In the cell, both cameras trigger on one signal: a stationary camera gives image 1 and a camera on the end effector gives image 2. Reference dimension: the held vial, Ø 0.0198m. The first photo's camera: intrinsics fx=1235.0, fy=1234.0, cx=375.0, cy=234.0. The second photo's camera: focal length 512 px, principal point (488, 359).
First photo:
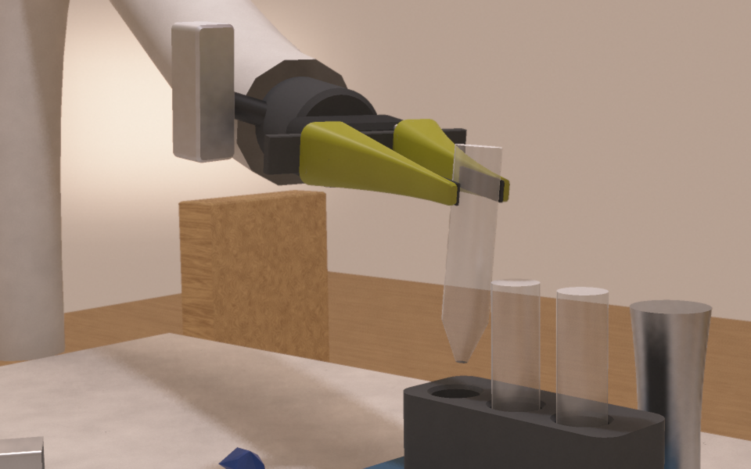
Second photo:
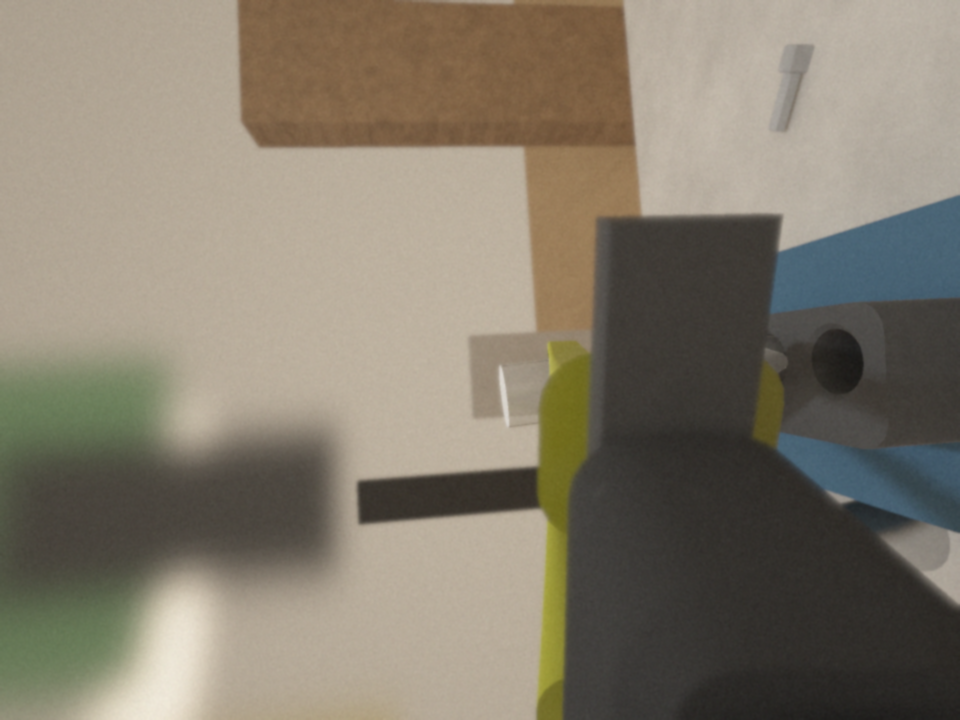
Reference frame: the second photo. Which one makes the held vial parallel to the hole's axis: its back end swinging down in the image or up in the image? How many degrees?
up, 4°
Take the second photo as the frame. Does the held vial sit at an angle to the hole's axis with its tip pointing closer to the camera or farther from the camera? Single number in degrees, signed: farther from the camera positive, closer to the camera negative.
-3
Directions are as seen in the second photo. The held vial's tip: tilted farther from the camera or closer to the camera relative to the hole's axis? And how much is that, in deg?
closer, 3°
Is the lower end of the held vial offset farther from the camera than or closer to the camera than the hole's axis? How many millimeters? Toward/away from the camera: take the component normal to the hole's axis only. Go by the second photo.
farther, 4 mm
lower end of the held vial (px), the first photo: (461, 362)
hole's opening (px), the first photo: (455, 391)
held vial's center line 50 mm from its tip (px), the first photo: (470, 244)
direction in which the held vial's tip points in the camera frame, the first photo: [-0.07, 0.99, 0.11]
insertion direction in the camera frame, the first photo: [0.02, 0.99, 0.12]
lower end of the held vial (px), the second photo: (782, 360)
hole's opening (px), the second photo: (831, 361)
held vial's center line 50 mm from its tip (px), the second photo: (632, 380)
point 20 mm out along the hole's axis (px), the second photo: (773, 365)
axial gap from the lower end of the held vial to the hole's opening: 13 mm
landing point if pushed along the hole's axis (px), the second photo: (820, 358)
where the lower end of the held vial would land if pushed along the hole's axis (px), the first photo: (461, 393)
